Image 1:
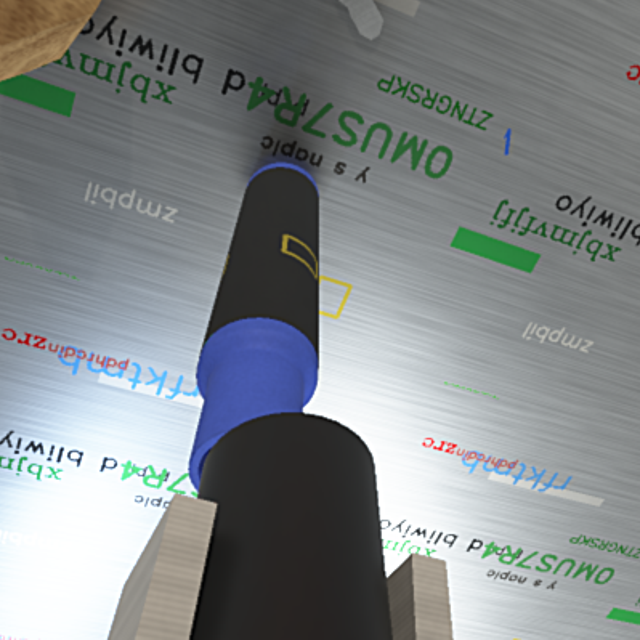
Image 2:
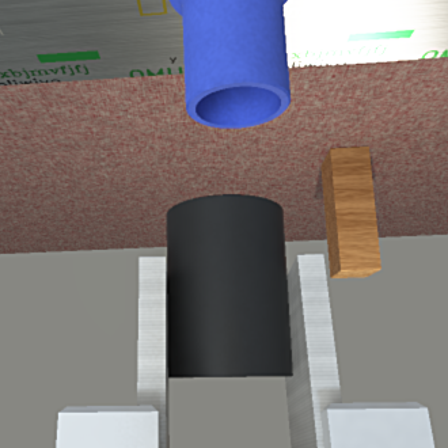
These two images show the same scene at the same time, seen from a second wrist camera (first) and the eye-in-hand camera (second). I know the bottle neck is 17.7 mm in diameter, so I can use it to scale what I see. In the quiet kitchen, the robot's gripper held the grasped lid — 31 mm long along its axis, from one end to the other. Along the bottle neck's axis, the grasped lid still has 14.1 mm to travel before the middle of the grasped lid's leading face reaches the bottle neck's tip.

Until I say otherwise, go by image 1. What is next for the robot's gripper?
Tilt the grasped lid's back end 2.1° toward the viewer, pivoting on its leading end. Move the grasped lid 6.5 mm to the left and 14.5 mm away from the viewer. Then push it straight on.

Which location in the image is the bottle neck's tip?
(244, 471)

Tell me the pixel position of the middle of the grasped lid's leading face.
(290, 475)

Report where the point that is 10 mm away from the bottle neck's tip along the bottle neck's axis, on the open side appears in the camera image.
(237, 525)

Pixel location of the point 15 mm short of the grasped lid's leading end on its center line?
(285, 586)

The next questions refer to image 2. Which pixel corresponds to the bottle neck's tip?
(237, 107)

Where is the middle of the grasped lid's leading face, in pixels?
(224, 212)

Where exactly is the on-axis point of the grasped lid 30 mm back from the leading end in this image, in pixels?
(229, 371)

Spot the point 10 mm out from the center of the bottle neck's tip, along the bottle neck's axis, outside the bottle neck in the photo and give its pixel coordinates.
(241, 163)

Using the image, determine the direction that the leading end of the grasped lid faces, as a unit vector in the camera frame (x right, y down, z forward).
[-0.01, -0.98, 0.22]

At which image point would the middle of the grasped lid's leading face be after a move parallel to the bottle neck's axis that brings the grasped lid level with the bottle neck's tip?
(221, 144)

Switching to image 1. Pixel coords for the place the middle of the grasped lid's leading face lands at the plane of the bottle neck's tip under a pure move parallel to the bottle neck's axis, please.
(294, 401)

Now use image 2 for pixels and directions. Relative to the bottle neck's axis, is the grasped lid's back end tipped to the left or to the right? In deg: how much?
left, 0.7°
